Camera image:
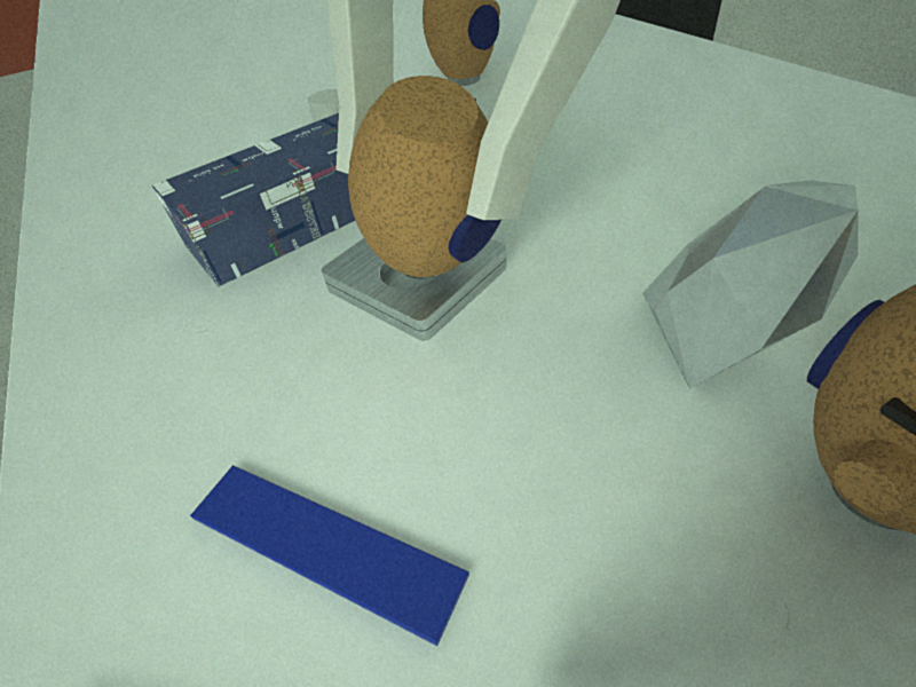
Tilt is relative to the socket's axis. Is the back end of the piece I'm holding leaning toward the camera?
Yes.
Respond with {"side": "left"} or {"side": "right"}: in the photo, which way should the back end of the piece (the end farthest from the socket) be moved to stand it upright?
{"side": "left"}
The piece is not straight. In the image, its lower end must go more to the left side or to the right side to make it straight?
right
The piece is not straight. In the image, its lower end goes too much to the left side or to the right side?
left
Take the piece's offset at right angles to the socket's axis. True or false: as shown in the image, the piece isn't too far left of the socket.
True
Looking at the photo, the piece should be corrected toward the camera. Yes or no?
No
